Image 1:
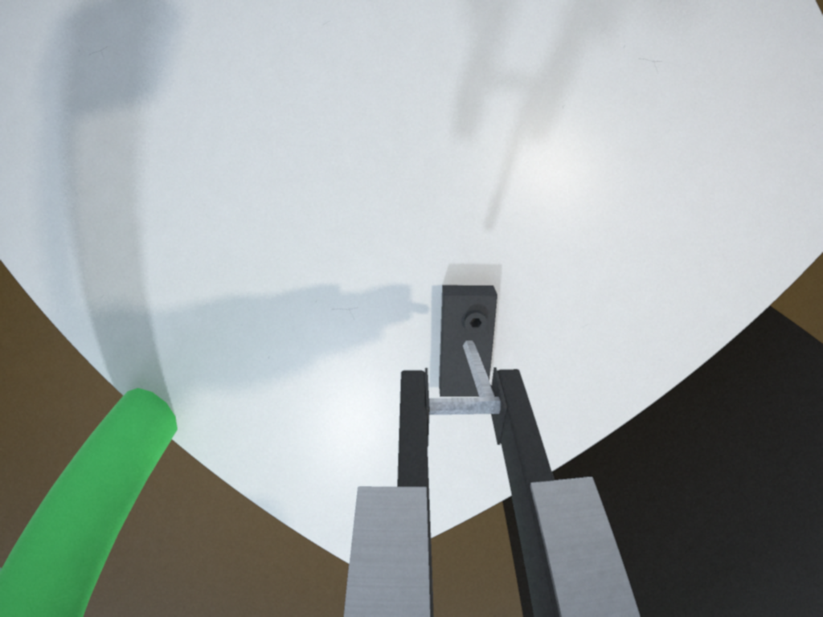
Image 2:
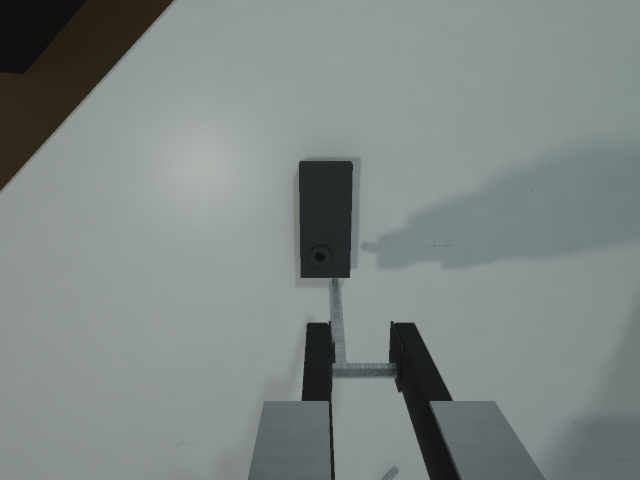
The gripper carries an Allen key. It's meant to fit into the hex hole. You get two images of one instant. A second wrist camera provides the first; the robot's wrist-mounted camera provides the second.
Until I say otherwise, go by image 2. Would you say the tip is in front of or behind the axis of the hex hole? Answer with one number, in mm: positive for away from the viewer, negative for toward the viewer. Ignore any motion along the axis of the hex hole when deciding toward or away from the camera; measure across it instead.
+3.3
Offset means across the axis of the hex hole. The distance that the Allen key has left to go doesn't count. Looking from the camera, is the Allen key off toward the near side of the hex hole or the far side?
Far side
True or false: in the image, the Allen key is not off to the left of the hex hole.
True
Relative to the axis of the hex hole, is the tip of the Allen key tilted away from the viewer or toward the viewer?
toward
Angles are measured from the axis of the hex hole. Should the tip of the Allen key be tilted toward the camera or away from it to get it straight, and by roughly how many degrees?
Away from the camera, 9°
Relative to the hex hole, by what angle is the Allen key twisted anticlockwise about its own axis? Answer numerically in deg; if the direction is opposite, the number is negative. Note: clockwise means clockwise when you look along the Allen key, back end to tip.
0
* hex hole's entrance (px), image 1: [475, 323]
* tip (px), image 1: [469, 345]
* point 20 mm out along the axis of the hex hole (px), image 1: [480, 339]
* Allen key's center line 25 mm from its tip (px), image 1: [475, 364]
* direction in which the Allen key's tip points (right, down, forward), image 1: [0.00, -0.26, 0.96]
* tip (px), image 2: [334, 282]
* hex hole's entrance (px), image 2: [320, 257]
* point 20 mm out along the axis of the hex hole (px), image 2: [320, 269]
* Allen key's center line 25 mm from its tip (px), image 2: [336, 310]
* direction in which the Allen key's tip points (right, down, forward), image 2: [0.00, -0.46, 0.89]
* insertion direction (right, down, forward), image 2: [-0.01, -0.32, 0.95]
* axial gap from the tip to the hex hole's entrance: 31.3 mm
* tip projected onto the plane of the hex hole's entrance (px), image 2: [332, 261]
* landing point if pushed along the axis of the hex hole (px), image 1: [463, 318]
